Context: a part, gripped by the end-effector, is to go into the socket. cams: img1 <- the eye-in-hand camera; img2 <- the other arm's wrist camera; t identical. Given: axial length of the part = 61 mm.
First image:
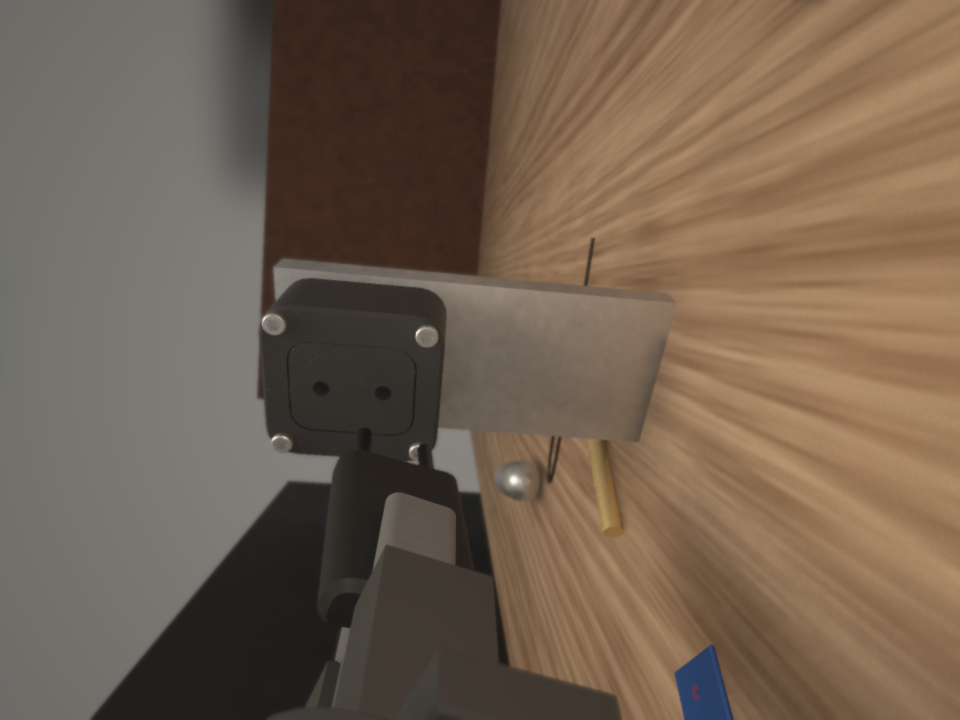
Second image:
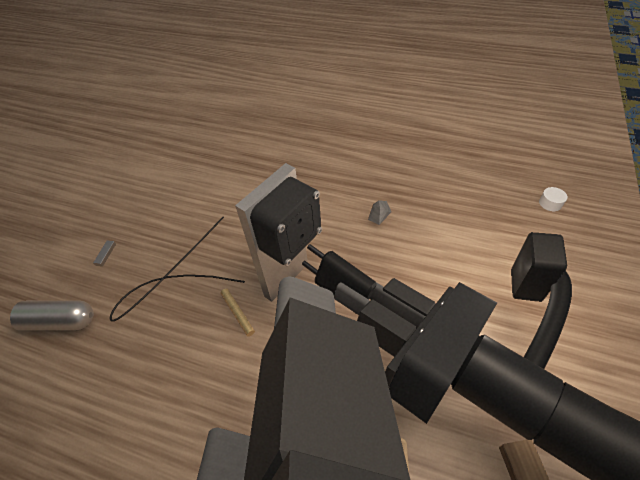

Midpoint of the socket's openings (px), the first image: (352, 391)
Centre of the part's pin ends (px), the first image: (394, 440)
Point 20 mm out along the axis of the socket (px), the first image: (339, 426)
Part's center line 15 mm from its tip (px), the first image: (396, 472)
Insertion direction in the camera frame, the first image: [-0.03, -0.44, 0.90]
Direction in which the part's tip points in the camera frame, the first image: [-0.16, -0.46, 0.87]
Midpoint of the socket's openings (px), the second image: (300, 229)
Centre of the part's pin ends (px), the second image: (305, 254)
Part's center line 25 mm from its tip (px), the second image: (330, 272)
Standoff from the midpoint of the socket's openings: 11 mm
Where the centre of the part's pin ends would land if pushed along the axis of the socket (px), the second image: (295, 247)
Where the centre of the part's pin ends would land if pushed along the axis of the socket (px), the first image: (398, 420)
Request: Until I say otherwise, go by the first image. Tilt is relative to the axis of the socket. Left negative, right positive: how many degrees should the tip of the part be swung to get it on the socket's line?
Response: 8°
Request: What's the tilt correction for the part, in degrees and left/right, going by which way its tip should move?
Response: 8° right
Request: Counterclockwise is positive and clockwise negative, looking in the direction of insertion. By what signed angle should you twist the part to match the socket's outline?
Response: +18°
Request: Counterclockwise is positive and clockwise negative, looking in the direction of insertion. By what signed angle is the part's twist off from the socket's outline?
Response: -18°
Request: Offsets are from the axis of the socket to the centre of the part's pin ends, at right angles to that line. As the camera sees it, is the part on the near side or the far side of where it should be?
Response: the far side
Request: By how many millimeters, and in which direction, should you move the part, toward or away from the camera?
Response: 6 mm toward the camera
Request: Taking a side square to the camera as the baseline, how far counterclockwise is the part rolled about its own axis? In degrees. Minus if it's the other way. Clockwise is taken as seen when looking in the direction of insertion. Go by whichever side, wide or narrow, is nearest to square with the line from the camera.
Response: -22
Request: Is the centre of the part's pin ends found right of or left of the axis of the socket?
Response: Right
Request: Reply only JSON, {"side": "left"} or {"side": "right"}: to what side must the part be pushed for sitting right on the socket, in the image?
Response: {"side": "left"}
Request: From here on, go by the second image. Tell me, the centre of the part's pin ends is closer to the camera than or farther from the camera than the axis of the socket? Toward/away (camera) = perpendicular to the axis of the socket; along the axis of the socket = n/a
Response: Farther
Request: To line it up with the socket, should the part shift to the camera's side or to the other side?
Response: the camera's side
